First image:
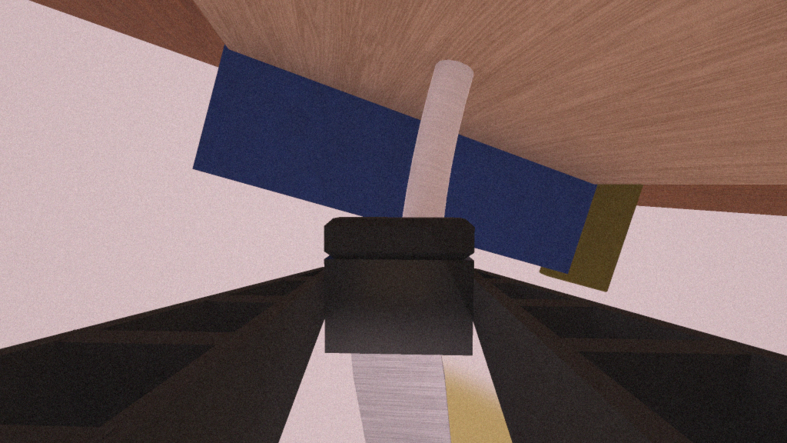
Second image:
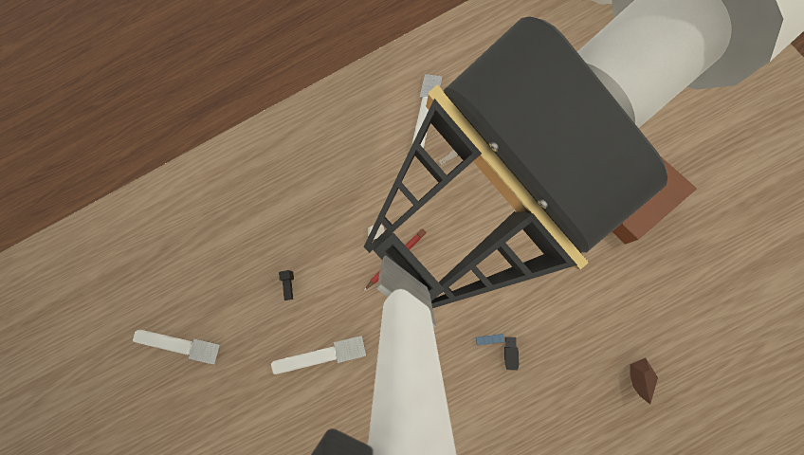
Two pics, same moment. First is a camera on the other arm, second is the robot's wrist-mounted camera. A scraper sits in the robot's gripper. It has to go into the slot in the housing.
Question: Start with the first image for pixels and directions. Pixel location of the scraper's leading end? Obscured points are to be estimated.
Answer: (394, 351)
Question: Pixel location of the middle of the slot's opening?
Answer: (398, 342)
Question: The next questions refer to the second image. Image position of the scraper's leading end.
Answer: (405, 272)
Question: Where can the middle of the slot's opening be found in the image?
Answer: (409, 270)
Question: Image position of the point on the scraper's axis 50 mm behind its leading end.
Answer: (407, 325)
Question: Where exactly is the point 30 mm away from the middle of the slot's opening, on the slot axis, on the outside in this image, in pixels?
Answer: (418, 278)
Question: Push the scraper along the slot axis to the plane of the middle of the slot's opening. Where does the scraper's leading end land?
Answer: (404, 271)
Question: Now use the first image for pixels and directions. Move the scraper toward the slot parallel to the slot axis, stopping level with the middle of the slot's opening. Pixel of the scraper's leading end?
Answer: (394, 339)
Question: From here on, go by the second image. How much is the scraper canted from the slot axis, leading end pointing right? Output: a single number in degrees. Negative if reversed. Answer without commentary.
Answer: 5
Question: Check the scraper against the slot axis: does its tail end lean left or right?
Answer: left
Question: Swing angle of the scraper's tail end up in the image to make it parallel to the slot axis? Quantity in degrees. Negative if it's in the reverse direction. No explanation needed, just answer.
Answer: 14
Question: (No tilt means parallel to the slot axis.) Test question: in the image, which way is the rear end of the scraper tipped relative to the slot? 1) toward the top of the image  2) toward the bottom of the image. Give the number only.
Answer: 2
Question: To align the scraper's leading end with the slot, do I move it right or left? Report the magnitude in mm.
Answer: right, 2.1 mm
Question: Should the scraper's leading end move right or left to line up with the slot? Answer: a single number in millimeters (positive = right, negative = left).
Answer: 2.1
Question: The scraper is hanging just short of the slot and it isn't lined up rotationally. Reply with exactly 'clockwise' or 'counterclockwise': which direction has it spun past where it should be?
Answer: counterclockwise
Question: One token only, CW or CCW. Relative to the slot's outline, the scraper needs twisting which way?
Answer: CW
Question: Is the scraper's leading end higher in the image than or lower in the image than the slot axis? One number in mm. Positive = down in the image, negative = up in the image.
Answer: 0.6
